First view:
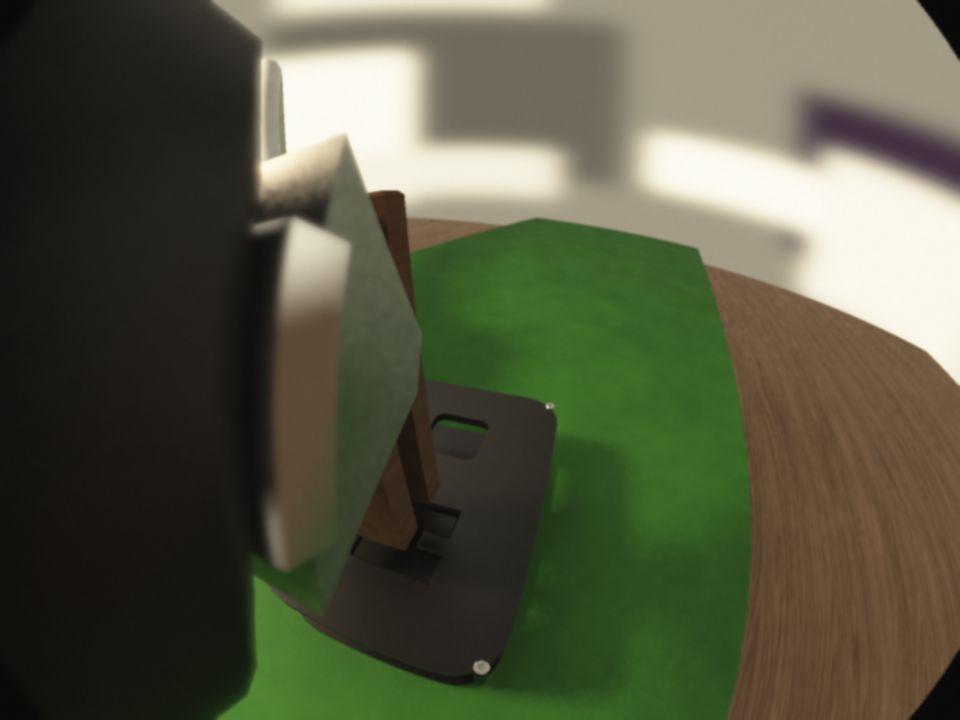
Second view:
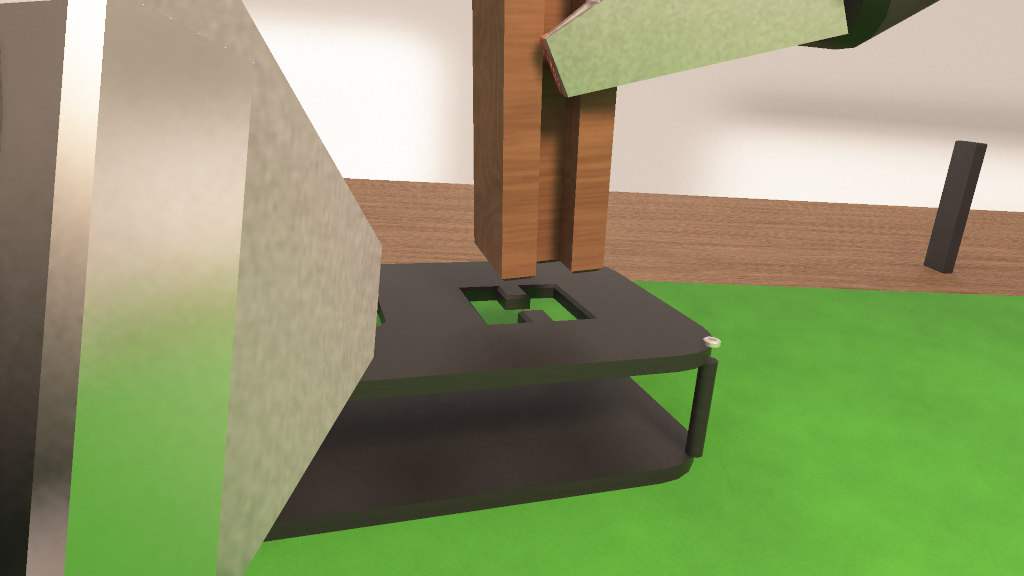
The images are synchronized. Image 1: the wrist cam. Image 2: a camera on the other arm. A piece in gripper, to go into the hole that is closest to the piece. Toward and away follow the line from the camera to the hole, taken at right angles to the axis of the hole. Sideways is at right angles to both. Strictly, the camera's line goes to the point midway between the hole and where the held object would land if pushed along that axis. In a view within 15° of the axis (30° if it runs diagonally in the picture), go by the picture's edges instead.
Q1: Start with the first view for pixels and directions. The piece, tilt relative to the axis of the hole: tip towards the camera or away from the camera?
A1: Towards
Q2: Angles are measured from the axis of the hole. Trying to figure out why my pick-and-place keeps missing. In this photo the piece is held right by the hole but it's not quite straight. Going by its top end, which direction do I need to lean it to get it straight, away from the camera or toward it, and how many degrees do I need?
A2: Toward the camera, 7°
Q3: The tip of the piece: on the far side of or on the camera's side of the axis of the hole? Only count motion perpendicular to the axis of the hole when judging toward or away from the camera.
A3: Far side
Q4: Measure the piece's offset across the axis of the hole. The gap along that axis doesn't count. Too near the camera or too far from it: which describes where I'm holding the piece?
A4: Too far from it.
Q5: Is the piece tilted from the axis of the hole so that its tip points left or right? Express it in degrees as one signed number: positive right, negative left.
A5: 1
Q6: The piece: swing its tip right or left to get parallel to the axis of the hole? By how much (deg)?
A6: 1 degree left
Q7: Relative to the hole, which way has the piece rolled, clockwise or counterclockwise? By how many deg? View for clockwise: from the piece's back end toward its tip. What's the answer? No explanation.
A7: 0 degrees
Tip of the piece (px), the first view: (385, 507)
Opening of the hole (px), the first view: (404, 532)
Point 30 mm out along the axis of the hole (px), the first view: (391, 484)
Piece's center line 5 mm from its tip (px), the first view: (382, 498)
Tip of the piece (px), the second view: (535, 258)
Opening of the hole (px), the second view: (524, 302)
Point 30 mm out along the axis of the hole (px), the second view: (531, 206)
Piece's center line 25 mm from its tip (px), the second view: (538, 175)
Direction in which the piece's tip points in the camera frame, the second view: [-0.01, 0.91, 0.41]
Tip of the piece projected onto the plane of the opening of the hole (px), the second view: (532, 307)
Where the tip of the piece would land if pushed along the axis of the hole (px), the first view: (392, 530)
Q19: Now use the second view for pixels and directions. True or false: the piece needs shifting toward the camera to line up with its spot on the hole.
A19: False
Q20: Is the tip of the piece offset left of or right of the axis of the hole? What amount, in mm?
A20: 2.4 mm right
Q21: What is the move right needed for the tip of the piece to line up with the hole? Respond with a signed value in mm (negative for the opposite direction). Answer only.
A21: -2.4
